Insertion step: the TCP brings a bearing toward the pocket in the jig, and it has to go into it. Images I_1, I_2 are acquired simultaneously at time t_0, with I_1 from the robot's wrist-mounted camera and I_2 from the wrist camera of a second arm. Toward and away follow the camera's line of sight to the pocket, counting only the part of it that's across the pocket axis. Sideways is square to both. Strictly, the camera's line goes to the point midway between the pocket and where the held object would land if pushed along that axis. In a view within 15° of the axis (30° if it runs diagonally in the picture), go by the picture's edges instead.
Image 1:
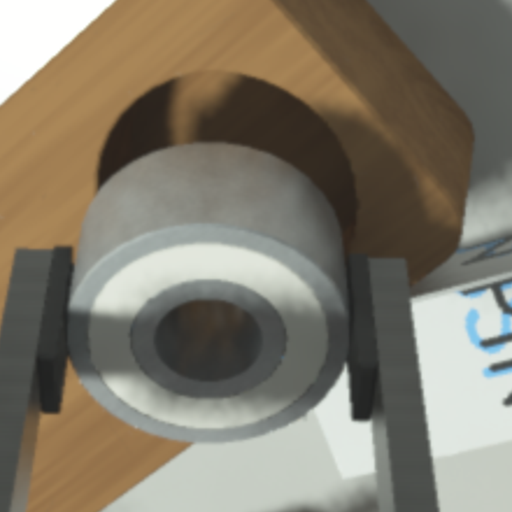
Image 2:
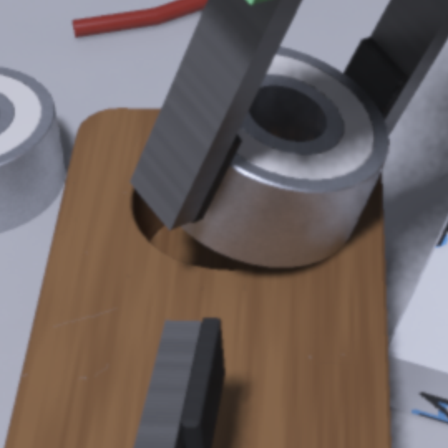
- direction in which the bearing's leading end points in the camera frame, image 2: [-0.36, 0.69, 0.62]
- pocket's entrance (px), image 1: (224, 199)
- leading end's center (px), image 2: (256, 189)
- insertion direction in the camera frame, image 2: [-0.07, 0.74, 0.67]
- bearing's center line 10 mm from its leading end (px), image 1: (209, 301)
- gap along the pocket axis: 5.4 mm
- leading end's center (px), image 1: (210, 253)
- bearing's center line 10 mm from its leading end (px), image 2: (274, 146)
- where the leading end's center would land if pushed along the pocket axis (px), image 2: (257, 212)
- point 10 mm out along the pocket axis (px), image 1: (207, 228)
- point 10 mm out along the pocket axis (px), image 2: (235, 151)
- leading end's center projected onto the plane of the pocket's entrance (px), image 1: (219, 237)

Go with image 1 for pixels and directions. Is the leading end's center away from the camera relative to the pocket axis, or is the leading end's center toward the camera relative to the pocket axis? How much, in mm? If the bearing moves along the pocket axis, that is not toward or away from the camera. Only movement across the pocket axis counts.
5.3 mm away

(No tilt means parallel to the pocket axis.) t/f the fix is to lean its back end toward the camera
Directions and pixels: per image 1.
true
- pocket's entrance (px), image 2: (237, 195)

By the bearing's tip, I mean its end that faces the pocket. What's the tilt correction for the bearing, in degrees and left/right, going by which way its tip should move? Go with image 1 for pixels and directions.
16° right
